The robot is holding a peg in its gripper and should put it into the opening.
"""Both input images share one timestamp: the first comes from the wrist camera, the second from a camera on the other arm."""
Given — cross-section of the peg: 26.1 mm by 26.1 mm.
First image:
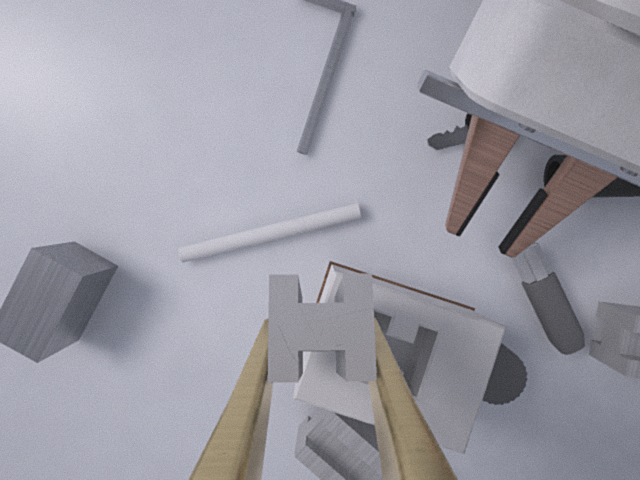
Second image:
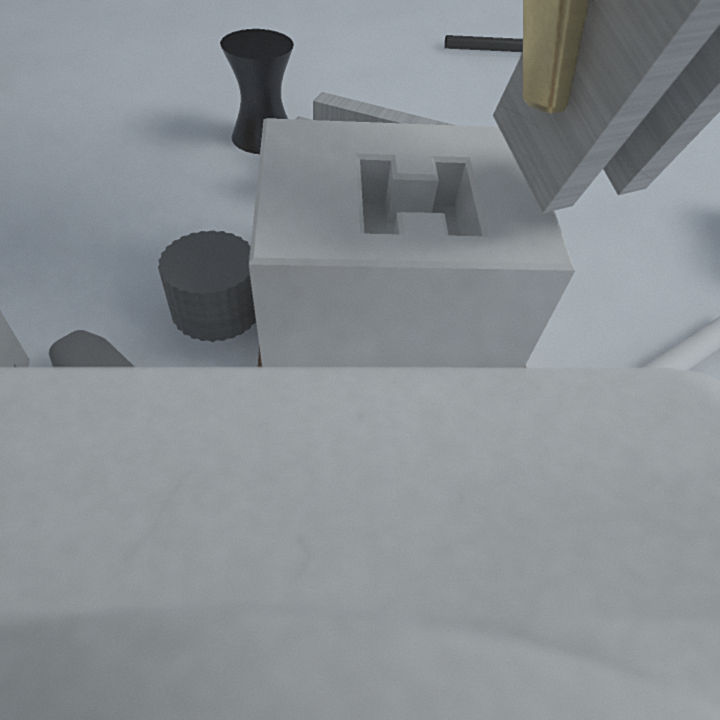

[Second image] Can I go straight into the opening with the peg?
Not yet. Tilt the peg's rear end 9 deg left and 12 deg to the far side, pivoting on its leading end. Turn it 19 deg clockwise, as seen from its rear end. Shift the peg 29 mm left and 10 mm to the near side. Then slide it straight in.
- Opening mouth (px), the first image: (395, 354)
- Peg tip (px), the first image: (319, 334)
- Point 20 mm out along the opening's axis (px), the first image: (405, 370)
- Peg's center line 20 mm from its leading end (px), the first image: (319, 331)
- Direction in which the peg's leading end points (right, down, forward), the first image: [-0.01, 0.25, 0.97]
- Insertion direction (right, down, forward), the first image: [0.00, -0.01, 1.00]
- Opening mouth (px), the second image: (418, 192)
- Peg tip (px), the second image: (568, 151)
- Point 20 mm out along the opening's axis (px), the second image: (433, 113)
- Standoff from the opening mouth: 13 mm
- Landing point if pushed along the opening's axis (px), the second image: (549, 199)
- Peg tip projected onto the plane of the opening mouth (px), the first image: (319, 327)
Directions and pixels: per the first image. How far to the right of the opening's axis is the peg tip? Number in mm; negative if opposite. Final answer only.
-29
